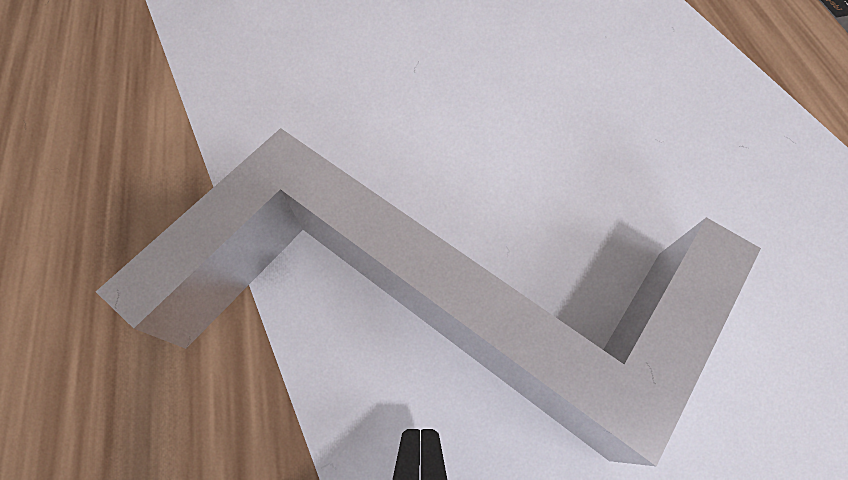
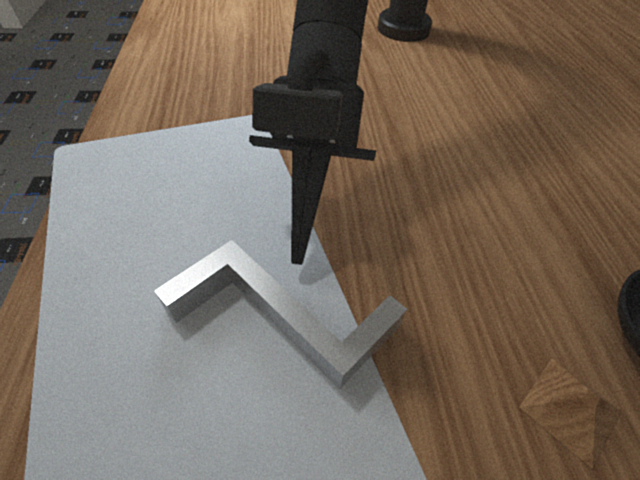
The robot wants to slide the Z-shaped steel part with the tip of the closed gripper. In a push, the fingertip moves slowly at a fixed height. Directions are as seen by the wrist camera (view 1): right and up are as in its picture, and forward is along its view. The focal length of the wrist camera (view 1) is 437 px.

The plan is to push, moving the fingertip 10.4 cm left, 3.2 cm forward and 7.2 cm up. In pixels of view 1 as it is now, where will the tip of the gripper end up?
[122, 186]

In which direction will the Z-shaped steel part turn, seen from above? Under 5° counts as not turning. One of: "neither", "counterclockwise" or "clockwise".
clockwise

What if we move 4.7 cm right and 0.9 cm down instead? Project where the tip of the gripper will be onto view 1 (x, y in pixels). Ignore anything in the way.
[592, 469]
